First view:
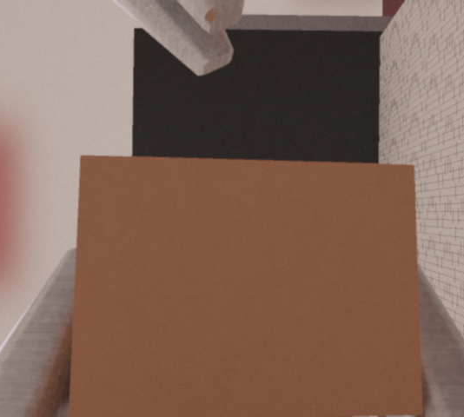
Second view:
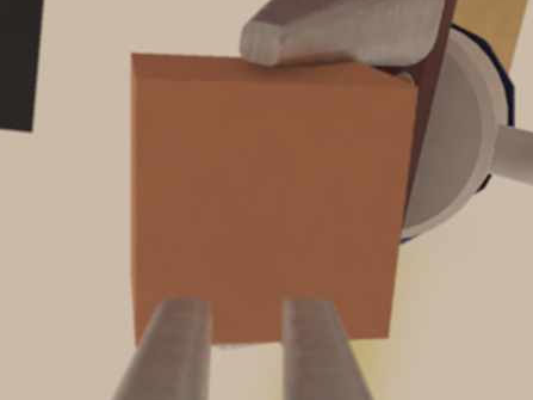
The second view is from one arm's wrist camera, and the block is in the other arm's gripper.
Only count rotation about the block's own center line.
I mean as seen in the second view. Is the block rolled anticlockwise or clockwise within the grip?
Anticlockwise
